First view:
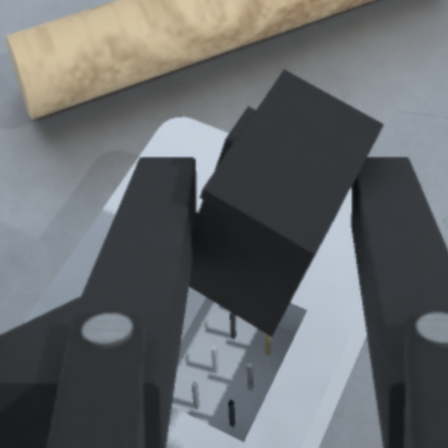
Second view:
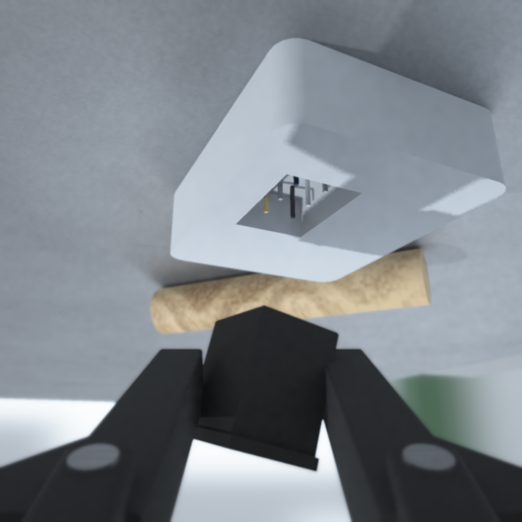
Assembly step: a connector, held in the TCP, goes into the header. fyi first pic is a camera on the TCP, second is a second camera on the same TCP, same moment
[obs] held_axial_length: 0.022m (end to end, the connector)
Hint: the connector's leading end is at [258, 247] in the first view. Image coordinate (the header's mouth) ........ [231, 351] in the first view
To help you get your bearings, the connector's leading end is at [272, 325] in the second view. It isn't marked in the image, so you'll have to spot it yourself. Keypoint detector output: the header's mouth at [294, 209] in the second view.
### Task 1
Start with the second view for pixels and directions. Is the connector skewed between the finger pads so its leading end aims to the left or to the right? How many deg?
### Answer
14° right

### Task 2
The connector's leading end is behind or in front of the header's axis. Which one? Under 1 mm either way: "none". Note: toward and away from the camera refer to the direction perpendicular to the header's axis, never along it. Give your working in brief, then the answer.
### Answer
The second view: leading end at [272, 325], header at [294, 209]
The first view: leading end at [258, 247], header at [231, 351]
Let g be the gap along the axis, d the offset away from the second view's camera, and s the offset to the right in the second view
s ≈ -4.3 mm
In the second view it looks 20.6 mm out along the axis: 0.9 g + 0.45 d + 0.01 s = 20.6
In the first view it looks 12.7 mm out along the axis: 0.45 g + 0.89 d + 0.03 s = 12.7
Solving: g = 21.1 mm, d = 3.8 mm
Final answer: Behind

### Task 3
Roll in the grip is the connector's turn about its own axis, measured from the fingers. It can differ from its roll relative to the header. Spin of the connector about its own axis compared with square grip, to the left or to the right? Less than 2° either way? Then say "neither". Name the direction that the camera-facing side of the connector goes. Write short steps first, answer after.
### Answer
Across its leading end, its midline runs from [237, 312] to [306, 338]
Square in the fingers, that would run from [233, 316] to [312, 335]
So it's rolled about 26° to the right
Final answer: Right

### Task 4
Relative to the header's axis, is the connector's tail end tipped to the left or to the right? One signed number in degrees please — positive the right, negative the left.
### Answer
-14

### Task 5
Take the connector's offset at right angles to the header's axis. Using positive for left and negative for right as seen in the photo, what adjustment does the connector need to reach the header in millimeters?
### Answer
-4.3 mm

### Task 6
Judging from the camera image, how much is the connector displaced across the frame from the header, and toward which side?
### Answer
4.3 mm toward the left
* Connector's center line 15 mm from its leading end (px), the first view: [285, 185]
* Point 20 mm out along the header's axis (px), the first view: [227, 279]
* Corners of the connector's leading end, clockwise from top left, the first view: [247, 168], [335, 219], [271, 338], [174, 279]
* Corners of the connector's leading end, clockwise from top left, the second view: [215, 320], [263, 304], [339, 332], [280, 342]
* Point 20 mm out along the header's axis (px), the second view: [297, 313]
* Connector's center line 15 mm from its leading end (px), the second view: [252, 410]
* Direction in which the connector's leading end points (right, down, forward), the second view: [0.24, -0.91, 0.35]
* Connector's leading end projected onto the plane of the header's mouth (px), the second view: [272, 219]
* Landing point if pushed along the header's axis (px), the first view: [260, 325]
